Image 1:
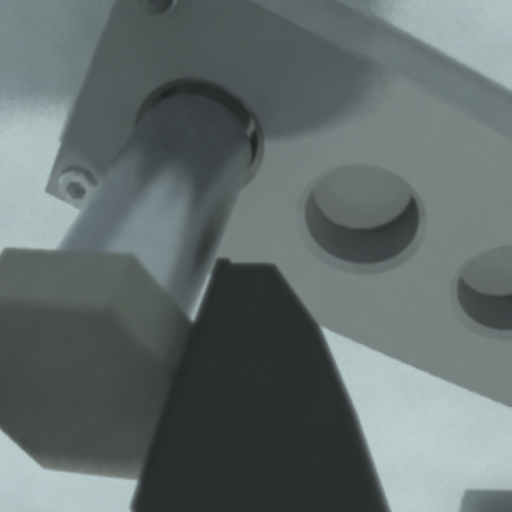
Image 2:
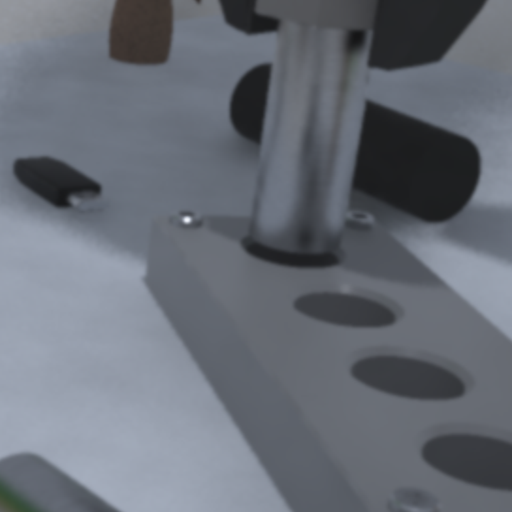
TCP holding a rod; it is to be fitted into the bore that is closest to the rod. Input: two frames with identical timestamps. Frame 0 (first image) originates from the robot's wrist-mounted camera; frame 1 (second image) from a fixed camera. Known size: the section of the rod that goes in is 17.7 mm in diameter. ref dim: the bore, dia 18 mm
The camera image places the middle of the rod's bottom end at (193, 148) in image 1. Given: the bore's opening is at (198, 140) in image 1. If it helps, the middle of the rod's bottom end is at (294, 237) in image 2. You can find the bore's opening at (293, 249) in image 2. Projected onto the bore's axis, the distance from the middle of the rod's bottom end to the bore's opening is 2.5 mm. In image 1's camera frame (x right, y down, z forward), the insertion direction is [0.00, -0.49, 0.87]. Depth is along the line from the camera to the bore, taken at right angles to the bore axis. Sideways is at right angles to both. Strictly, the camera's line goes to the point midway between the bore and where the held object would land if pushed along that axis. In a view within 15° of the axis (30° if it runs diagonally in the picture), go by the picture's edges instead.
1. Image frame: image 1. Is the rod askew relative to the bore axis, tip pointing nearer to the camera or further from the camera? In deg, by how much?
0°
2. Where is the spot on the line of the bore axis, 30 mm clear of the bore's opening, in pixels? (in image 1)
(136, 257)
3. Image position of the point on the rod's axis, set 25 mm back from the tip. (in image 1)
(142, 246)
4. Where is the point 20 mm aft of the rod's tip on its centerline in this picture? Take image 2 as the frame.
(310, 136)
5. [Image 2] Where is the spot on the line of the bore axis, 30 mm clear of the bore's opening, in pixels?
(316, 97)
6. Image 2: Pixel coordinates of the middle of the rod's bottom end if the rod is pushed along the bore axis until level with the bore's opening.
(292, 249)
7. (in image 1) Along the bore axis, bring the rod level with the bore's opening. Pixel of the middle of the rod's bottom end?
(197, 140)
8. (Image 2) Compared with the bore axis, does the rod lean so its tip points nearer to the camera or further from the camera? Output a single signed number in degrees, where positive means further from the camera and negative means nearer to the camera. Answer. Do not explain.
0
